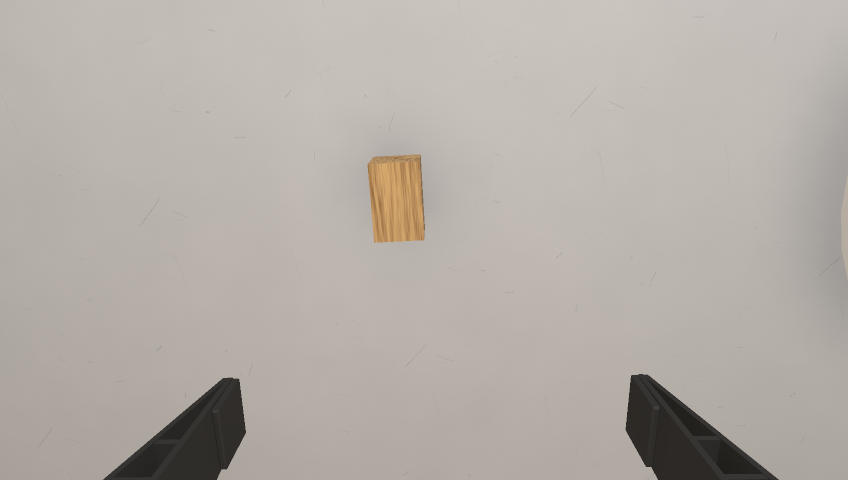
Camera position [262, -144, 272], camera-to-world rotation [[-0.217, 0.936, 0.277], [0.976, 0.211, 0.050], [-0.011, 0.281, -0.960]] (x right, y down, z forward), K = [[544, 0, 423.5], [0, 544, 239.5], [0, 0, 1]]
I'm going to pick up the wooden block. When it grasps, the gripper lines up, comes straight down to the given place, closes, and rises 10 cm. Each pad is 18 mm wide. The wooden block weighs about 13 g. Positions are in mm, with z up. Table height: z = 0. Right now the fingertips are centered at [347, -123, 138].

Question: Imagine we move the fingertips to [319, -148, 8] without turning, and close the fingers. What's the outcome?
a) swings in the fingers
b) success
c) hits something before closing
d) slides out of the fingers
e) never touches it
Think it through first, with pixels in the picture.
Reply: Open fingertips: [286, 196] and [505, 193]
Their height above the table: 8 mm
Way in: clear.
The fingers overlap it by 17 mm from their tips.
Width at the pads: 23 mm
Once gripped, the pads press on it head-on.
Weight: about 13 g
Center of mass: [398, 197], 0 mm horizontally from the middle of where it's gripped
The pads can hold that.
Answer: b

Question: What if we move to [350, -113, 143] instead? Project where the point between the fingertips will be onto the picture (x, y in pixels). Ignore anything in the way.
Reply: [470, 431]

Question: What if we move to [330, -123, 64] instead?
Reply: [442, 262]
